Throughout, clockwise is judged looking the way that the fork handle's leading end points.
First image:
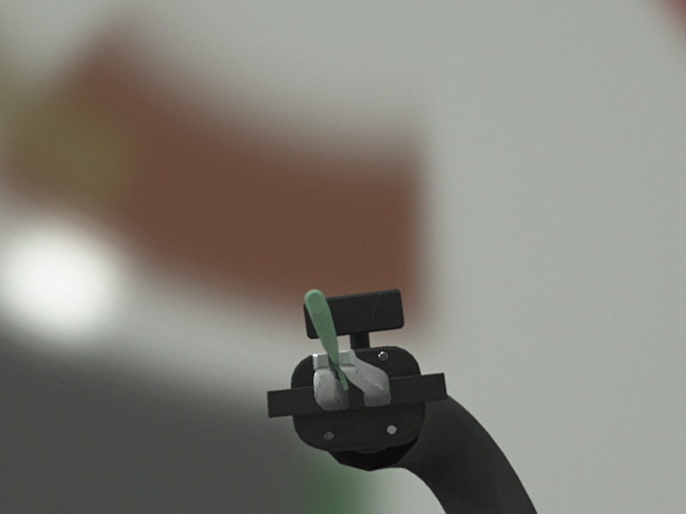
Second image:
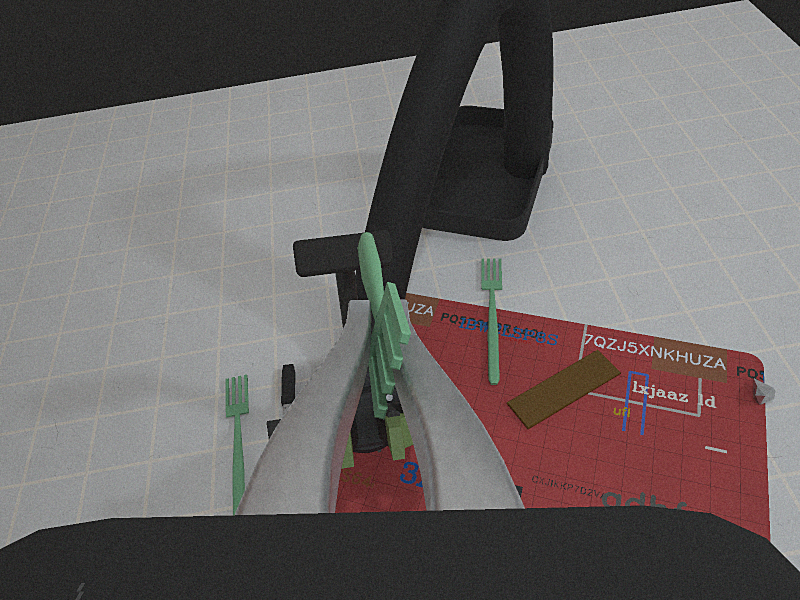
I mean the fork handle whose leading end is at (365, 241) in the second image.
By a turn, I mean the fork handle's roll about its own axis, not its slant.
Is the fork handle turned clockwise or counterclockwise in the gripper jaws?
Clockwise

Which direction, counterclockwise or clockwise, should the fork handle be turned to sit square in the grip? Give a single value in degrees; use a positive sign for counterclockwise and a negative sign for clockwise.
+17
